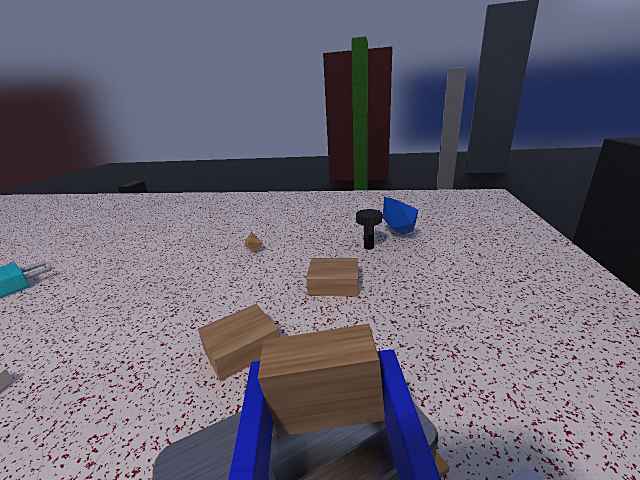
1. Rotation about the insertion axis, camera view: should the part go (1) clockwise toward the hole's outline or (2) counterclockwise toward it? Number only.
2
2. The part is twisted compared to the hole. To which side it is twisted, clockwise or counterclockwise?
Clockwise
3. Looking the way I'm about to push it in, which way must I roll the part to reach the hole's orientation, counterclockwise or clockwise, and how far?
Counterclockwise, 24°.
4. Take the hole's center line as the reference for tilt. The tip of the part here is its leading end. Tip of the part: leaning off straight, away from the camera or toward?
Away
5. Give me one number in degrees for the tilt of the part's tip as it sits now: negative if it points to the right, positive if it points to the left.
-5°
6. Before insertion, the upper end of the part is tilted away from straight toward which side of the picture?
Left
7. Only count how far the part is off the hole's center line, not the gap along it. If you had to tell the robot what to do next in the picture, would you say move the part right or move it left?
I'd say move it left.
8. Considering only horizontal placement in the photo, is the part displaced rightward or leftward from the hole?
It's displaced rightward.
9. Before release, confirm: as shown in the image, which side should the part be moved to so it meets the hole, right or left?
Left
